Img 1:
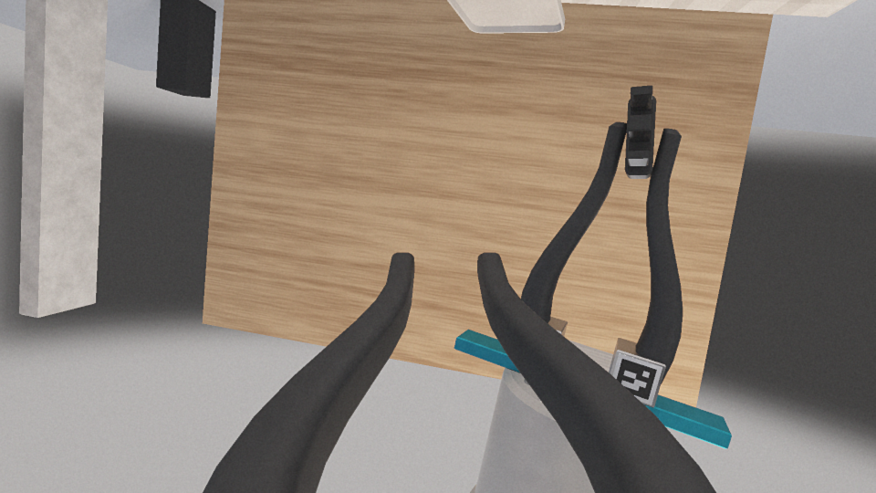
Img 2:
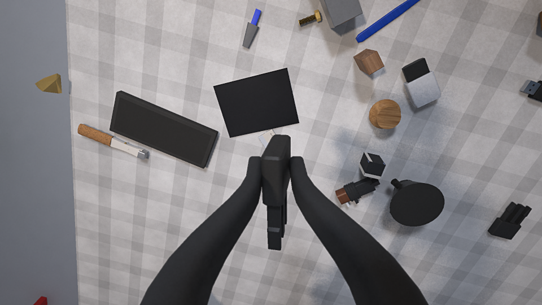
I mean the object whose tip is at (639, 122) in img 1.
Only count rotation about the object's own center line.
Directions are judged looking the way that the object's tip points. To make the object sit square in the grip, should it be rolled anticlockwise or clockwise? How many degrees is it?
11° anticlockwise
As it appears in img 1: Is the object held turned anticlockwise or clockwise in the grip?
anticlockwise
